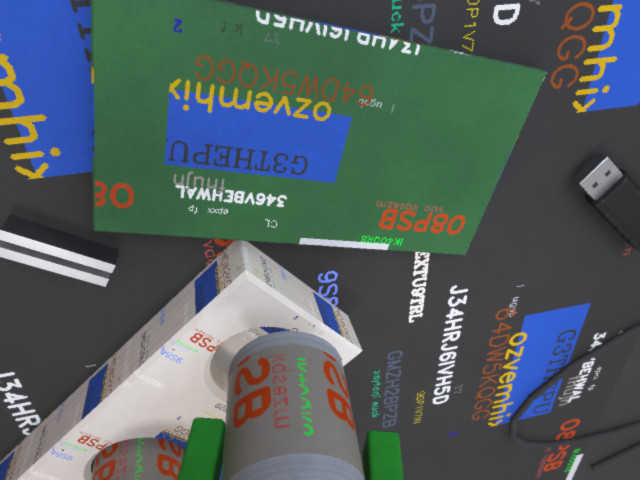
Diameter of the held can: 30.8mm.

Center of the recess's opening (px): [261, 368]
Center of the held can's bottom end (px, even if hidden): [286, 366]
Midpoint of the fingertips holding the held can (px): [295, 436]
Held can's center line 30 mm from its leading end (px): [292, 470]
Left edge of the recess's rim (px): [211, 380]
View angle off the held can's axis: 48 degrees
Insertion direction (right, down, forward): [-0.22, -0.53, 0.82]
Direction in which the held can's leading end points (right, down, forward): [-0.10, -0.54, 0.83]
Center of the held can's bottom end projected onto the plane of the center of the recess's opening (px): [275, 322]
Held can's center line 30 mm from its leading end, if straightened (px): [309, 468]
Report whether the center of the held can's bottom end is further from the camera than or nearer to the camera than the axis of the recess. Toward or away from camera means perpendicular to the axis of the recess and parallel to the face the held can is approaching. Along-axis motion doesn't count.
Nearer
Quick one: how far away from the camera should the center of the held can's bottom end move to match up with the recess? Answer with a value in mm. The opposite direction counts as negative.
18.2
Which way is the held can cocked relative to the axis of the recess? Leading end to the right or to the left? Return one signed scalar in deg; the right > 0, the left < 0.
7
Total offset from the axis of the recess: 19.6 mm
